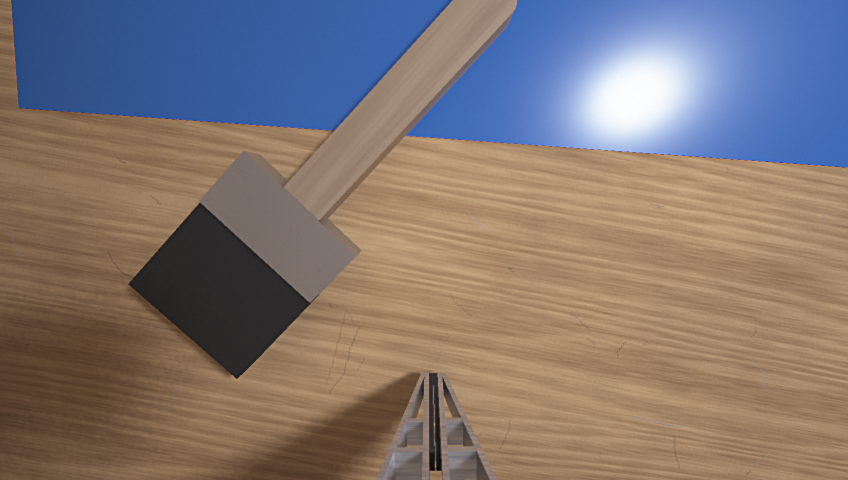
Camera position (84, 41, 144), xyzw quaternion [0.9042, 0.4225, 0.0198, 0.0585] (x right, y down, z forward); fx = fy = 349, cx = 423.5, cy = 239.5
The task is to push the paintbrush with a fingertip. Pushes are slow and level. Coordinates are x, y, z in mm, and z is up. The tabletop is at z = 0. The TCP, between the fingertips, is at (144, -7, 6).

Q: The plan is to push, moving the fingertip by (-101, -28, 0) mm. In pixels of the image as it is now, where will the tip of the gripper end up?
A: (218, 238)

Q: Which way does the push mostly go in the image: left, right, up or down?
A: left

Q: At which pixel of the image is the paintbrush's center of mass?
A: (301, 209)

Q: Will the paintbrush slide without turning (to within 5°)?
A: No.

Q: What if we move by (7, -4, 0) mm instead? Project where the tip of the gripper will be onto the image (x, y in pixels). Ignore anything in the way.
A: (437, 398)

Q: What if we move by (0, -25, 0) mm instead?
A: (387, 416)
